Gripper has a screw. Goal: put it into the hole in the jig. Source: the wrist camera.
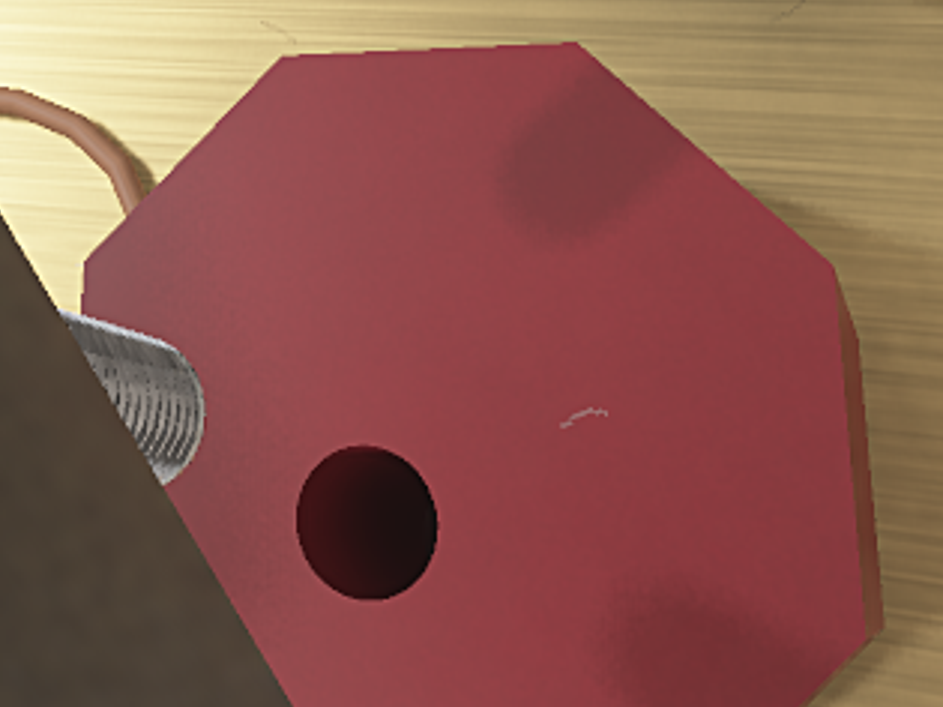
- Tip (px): [139, 414]
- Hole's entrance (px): [365, 521]
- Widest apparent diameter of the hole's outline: 157 px
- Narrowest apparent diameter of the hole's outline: 140 px
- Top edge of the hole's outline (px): [373, 446]
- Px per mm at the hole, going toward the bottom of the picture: 11.5
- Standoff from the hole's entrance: 34.0 mm
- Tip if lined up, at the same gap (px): [242, 506]

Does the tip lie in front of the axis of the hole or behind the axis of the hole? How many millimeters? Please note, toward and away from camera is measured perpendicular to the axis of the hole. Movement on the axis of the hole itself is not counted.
Behind, 9.5 mm

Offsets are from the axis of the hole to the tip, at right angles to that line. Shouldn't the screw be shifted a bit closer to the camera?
Yes
